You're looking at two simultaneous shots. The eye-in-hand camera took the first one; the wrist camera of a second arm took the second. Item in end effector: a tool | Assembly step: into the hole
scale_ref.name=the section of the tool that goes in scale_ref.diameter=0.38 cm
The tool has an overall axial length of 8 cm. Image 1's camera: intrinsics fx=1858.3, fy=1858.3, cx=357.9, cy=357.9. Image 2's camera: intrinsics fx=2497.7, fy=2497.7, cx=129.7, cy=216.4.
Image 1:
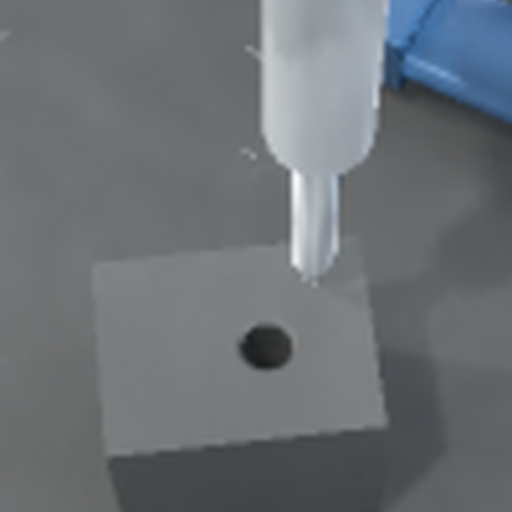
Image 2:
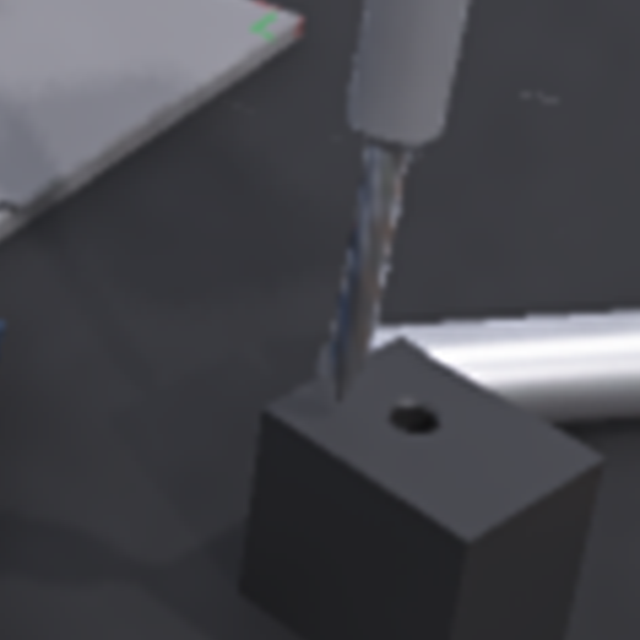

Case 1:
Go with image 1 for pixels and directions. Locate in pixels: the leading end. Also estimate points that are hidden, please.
[311, 281]
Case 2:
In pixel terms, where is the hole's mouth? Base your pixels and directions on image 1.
[266, 344]
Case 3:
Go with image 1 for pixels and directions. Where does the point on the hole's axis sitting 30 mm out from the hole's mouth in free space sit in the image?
[254, 172]
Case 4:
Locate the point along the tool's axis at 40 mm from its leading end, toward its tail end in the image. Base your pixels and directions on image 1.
[323, 60]
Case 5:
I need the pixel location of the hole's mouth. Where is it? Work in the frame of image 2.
[414, 416]
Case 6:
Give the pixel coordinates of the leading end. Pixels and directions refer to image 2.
[340, 401]
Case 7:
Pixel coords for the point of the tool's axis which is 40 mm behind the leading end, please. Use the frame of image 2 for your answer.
[414, 16]
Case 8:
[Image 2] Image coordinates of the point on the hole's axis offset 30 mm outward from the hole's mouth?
[460, 145]
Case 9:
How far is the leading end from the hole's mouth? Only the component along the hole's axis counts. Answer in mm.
1.4 mm
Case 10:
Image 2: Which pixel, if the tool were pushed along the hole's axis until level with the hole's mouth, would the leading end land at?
[338, 413]
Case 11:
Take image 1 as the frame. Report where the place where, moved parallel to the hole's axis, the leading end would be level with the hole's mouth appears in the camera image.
[311, 287]
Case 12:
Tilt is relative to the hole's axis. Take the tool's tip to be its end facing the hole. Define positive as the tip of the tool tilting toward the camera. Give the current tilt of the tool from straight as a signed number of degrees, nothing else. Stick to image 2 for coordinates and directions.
5
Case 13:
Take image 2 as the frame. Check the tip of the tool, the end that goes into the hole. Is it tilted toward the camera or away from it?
Toward the camera
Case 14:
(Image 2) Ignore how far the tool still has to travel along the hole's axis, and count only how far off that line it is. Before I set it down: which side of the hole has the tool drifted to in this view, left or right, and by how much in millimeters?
Left, 7.2 millimeters
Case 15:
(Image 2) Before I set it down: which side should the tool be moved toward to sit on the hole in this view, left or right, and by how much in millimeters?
Right, 7.2 millimeters
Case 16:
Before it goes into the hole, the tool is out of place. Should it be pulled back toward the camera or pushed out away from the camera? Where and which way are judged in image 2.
Pushed out
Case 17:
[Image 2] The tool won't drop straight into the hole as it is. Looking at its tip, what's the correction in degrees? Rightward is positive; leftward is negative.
+2°
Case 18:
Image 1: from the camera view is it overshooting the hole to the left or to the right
to the right
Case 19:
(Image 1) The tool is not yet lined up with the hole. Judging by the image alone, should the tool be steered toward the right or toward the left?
Toward the left
